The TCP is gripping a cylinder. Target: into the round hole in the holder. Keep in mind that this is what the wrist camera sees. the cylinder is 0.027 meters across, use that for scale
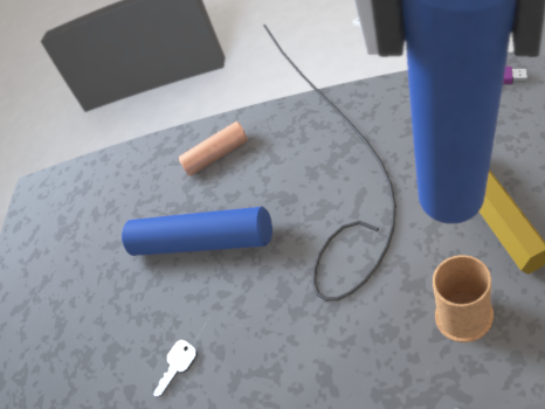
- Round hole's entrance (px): x=461, y=280
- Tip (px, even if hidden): x=451, y=195
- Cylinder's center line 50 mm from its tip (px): x=454, y=126
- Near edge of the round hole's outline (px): x=463, y=304
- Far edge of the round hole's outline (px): x=460, y=257
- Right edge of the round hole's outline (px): x=488, y=277
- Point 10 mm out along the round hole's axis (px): x=461, y=270
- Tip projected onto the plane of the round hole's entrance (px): x=458, y=279
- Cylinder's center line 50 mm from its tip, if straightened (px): x=444, y=105

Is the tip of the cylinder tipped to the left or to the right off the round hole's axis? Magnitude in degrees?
Left, 3°

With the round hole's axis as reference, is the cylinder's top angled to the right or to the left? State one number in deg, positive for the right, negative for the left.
3

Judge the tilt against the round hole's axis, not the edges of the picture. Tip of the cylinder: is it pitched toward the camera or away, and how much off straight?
Away, 11°

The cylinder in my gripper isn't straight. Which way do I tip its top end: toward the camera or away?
Away from the camera.

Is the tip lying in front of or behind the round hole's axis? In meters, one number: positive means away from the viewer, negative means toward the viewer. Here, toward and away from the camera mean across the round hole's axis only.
0.0006
